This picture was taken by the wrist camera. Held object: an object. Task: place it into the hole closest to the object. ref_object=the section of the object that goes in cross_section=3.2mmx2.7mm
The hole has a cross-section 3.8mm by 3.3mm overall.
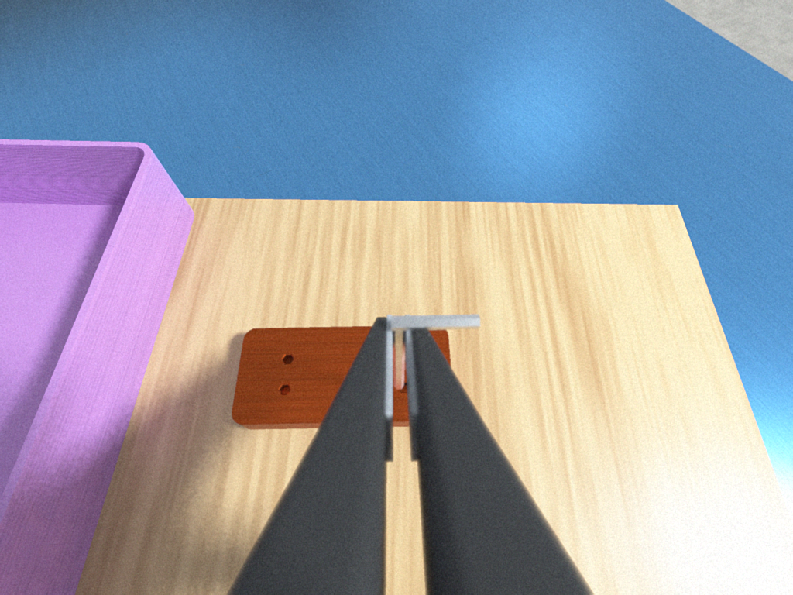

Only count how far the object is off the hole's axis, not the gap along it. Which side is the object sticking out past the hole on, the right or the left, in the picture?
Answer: left
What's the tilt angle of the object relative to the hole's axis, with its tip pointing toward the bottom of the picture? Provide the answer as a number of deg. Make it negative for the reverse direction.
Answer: 0
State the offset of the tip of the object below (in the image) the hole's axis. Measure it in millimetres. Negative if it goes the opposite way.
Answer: 2
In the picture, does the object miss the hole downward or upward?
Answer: It misses downward in the picture.
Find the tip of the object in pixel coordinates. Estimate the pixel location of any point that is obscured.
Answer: [398, 385]
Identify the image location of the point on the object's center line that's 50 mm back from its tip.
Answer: [398, 320]
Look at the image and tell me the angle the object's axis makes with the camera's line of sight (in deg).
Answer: 15°
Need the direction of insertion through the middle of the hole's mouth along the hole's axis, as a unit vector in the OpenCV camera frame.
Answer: [0.01, 0.46, 0.89]
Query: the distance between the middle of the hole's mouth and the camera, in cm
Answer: 14.6 cm
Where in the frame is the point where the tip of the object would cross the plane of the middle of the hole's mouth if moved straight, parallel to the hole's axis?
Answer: [398, 393]
